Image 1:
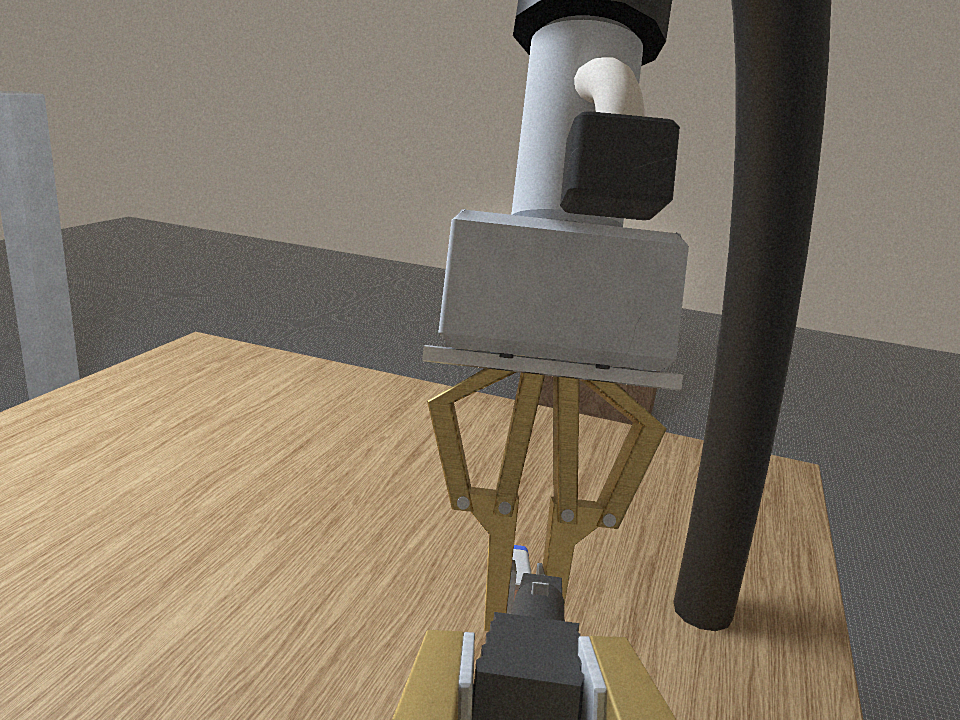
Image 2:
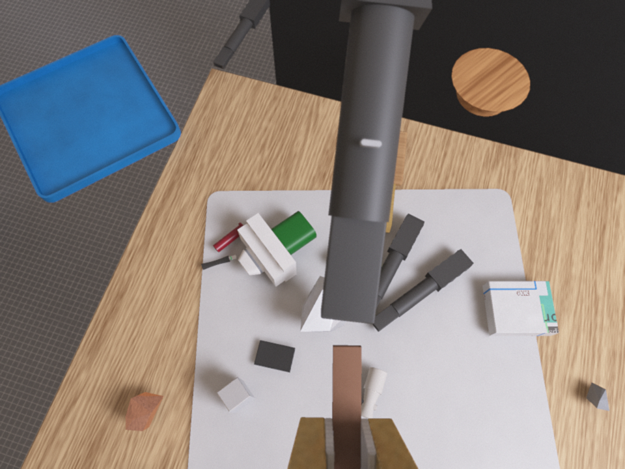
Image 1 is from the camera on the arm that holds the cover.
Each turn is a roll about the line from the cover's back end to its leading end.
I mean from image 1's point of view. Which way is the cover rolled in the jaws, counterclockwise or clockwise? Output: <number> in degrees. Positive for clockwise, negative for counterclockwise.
4

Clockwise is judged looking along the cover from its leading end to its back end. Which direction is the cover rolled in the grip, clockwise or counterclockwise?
counterclockwise

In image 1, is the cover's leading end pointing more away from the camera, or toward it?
away

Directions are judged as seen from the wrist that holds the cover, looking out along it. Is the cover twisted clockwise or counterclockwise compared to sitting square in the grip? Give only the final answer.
clockwise
